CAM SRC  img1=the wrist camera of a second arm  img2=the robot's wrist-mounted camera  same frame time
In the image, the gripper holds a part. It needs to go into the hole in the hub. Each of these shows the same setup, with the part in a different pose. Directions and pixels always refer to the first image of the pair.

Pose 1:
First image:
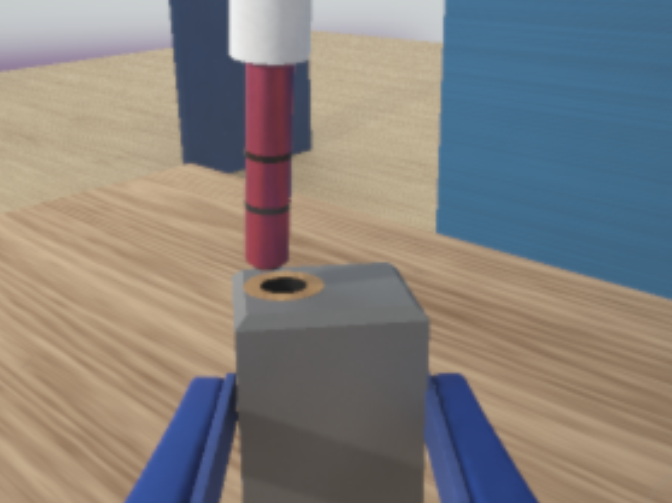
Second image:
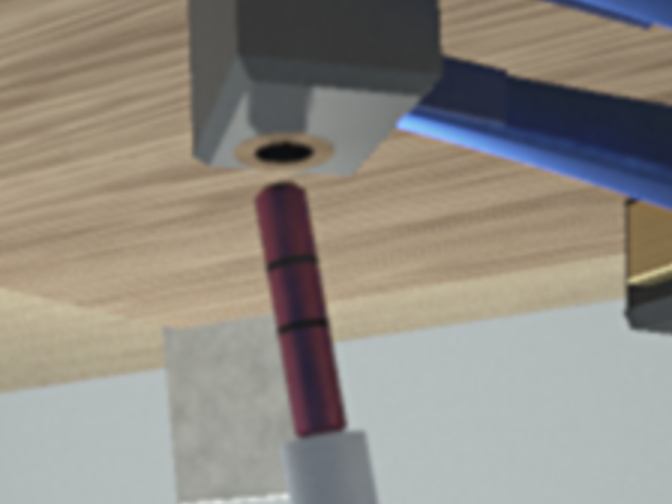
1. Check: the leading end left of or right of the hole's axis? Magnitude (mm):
left, 2 mm
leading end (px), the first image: [266, 263]
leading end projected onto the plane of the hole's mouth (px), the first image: [267, 285]
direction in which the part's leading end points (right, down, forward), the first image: [-0.04, 0.90, 0.43]

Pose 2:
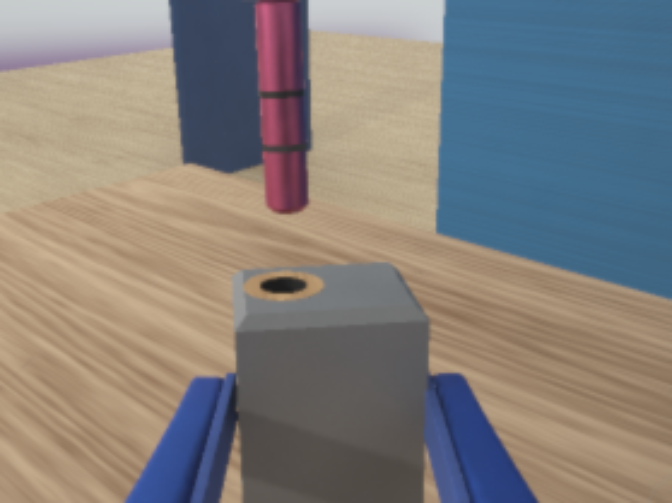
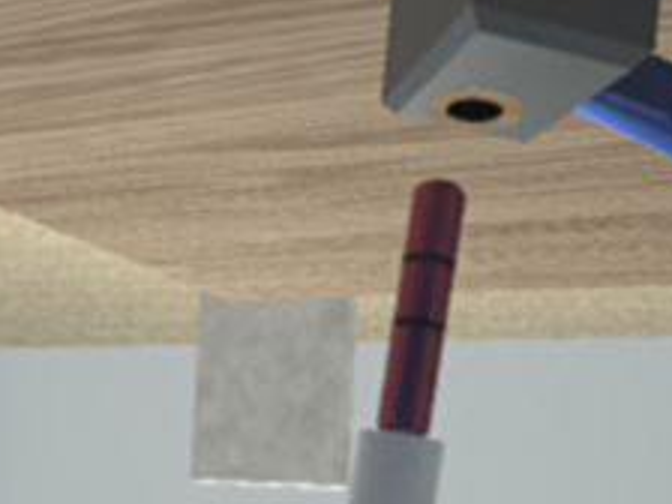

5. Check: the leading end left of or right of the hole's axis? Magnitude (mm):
right, 1 mm
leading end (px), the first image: [287, 210]
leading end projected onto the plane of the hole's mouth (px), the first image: [289, 276]
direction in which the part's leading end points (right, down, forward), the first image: [0.04, 0.96, 0.26]

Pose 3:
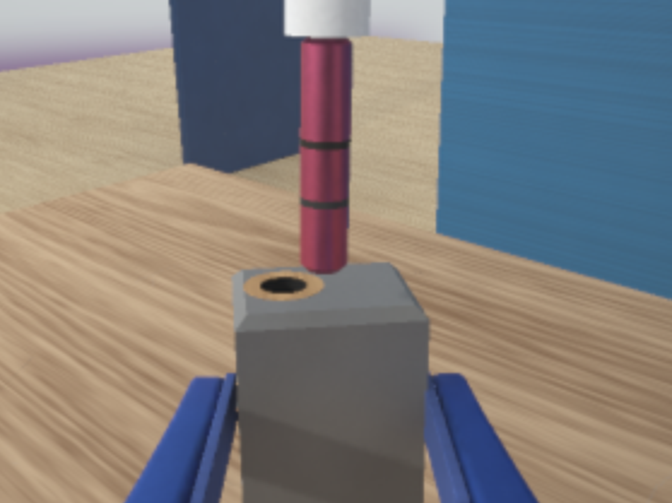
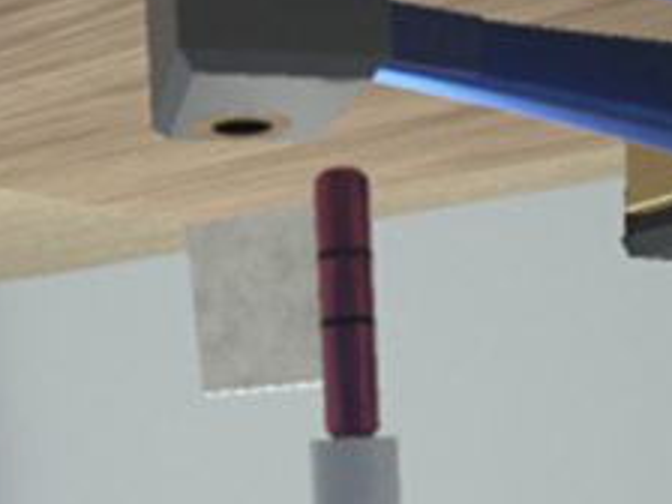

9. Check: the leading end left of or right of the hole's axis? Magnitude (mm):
right, 6 mm
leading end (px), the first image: [323, 268]
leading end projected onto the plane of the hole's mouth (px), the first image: [323, 310]
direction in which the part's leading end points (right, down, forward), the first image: [-0.01, 0.95, 0.31]
